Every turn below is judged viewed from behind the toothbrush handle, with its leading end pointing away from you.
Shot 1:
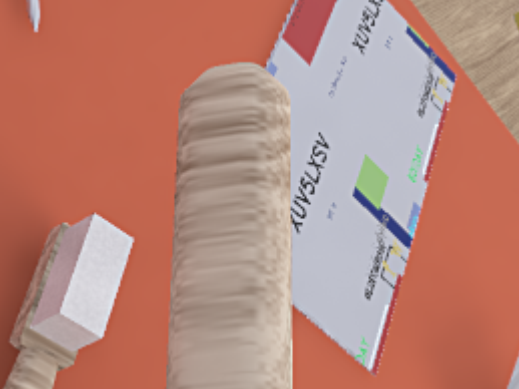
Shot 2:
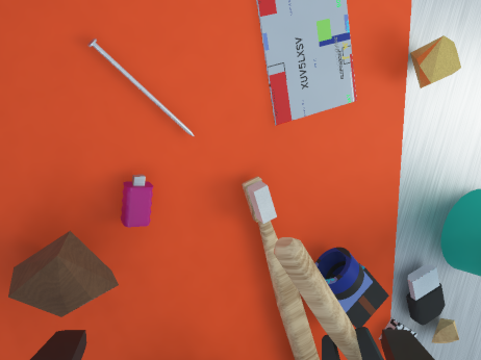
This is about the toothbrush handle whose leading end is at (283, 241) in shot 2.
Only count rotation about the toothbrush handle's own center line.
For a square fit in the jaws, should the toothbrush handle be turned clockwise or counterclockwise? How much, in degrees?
clockwise, 19 degrees
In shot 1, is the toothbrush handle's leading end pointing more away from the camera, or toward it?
away
